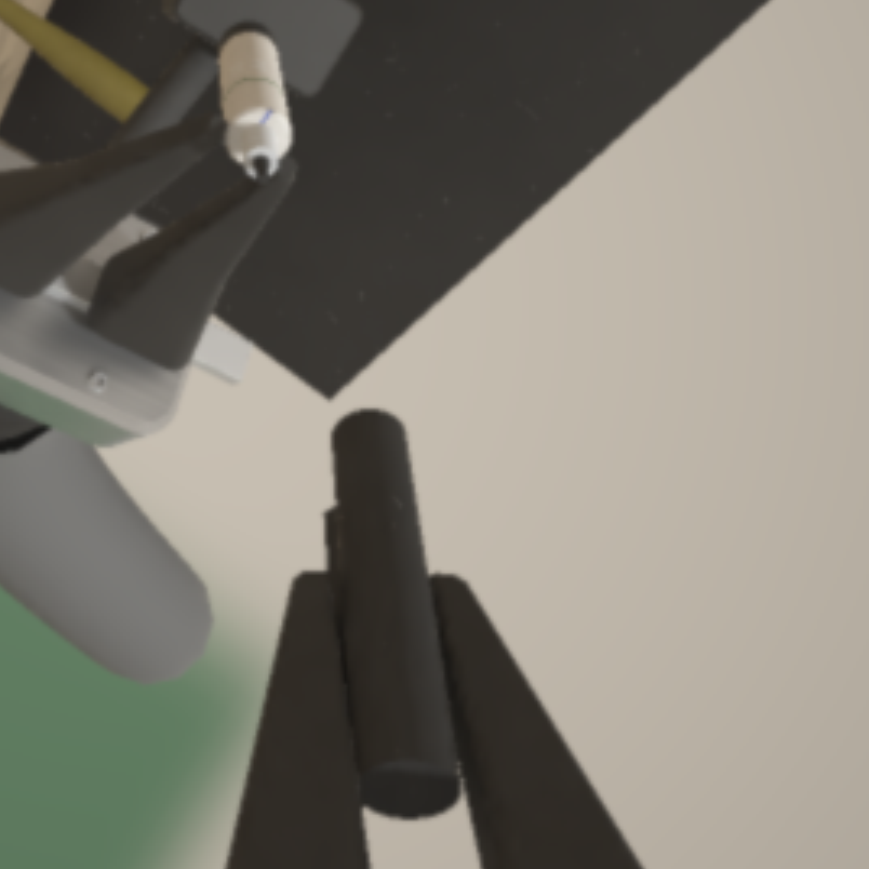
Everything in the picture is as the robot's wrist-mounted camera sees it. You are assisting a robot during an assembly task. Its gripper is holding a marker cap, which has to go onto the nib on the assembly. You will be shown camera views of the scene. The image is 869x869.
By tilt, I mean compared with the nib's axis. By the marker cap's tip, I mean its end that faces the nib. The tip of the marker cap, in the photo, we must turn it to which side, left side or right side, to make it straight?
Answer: left
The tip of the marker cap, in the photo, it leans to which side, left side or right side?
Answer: right
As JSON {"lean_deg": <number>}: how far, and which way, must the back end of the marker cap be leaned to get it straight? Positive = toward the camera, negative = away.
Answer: {"lean_deg": -3}
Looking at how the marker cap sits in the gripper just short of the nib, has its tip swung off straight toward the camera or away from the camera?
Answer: Its tip has swung 3° away from the camera.
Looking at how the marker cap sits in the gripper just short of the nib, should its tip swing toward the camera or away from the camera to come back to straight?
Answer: Its tip should swing 3° toward the camera.
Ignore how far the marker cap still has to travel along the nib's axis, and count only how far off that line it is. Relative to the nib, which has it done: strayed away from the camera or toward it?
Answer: away
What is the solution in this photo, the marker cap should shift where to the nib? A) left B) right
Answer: A
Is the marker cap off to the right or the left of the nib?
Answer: It's off to the right.
